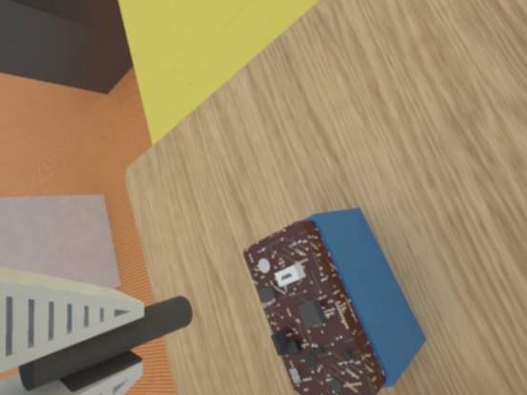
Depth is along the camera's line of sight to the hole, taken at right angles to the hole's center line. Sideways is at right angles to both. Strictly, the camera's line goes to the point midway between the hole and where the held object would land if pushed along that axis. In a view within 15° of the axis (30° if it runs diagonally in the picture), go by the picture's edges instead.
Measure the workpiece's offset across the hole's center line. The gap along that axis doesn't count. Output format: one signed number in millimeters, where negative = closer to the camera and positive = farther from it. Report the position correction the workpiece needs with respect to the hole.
-8.3
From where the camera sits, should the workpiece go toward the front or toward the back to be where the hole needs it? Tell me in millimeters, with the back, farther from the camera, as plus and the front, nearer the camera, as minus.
-8.3 mm
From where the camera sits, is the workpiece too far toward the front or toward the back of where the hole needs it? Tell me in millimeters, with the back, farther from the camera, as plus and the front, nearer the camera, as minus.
+8.3 mm
